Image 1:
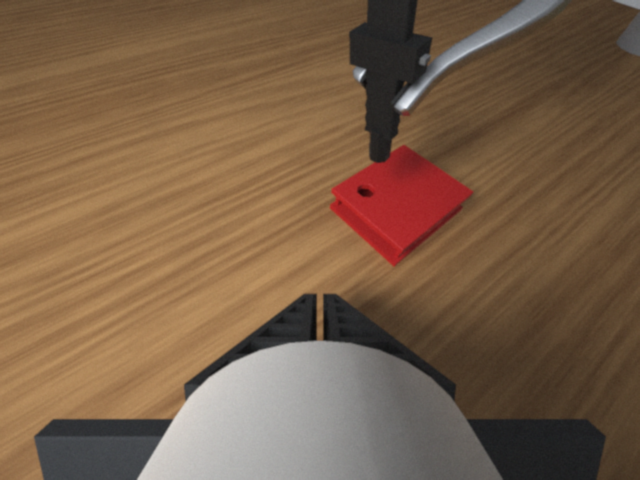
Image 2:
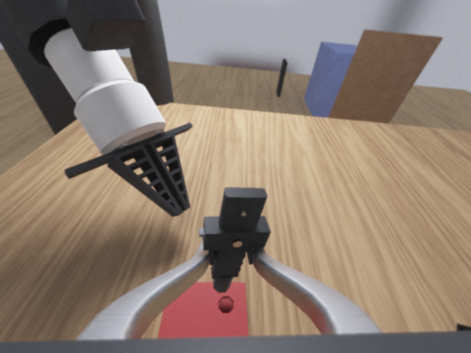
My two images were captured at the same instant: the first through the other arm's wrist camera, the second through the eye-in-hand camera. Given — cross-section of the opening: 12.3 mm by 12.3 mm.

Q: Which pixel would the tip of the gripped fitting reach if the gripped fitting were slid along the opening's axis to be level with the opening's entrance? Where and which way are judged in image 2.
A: (219, 301)
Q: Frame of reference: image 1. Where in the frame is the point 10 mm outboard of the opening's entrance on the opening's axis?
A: (368, 180)
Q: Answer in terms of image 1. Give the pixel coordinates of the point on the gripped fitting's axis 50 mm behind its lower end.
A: (386, 71)
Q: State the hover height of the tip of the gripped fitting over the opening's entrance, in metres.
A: 0.036 m
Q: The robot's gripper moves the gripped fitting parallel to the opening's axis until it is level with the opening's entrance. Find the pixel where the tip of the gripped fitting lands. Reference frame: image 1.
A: (368, 196)
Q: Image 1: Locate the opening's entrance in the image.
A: (366, 190)
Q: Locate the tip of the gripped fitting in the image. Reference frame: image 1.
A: (379, 156)
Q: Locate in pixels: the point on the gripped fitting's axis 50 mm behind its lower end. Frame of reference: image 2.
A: (232, 242)
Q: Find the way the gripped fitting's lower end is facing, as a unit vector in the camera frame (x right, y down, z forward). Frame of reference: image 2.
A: [-0.17, 0.78, 0.60]
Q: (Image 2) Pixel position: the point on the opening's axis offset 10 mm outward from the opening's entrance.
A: (226, 300)
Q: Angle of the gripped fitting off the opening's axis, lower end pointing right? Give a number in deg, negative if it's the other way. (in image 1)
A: 8
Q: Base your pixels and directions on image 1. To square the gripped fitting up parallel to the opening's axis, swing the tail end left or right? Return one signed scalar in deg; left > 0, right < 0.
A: -8
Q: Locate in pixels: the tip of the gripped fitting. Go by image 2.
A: (221, 284)
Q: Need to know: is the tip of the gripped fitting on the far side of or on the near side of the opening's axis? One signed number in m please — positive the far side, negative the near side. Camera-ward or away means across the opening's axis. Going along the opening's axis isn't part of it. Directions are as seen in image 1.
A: -0.005
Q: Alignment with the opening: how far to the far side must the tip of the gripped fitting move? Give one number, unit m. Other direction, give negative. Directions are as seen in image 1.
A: 0.005
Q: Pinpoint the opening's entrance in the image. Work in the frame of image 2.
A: (226, 304)
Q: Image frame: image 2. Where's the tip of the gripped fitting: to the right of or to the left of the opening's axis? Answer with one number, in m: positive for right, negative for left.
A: -0.005
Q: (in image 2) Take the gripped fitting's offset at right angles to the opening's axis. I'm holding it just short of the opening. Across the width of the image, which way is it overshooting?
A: To the left.
